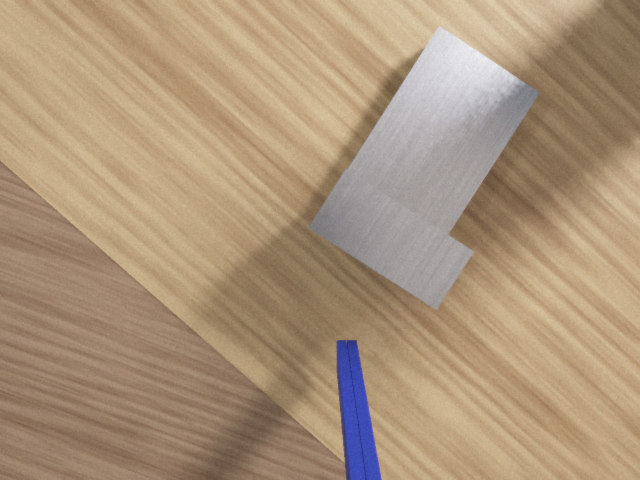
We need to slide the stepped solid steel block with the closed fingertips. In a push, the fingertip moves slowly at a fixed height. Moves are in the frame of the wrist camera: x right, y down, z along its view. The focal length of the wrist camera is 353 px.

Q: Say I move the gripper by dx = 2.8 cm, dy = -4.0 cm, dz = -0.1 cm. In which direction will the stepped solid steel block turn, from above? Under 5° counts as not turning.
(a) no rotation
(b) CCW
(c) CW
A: b

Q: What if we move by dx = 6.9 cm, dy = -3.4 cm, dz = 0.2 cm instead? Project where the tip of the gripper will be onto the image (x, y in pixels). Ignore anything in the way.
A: (537, 257)

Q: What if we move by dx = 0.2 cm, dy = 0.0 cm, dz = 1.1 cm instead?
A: (349, 345)

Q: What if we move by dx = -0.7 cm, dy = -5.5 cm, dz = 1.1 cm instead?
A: (325, 202)
